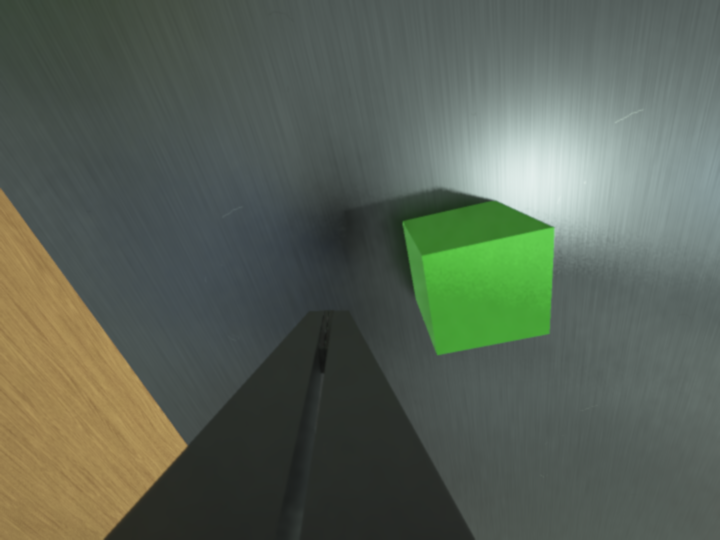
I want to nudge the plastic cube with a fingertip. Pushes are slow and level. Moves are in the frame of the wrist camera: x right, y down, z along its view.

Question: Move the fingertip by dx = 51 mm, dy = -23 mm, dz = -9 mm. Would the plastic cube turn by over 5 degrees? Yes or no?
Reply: Yes

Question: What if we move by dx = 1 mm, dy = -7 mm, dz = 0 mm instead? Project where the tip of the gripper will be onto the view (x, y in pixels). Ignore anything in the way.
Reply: (331, 303)

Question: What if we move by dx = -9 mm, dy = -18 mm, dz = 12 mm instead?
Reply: (311, 273)

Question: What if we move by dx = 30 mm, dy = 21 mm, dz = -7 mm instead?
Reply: (415, 386)
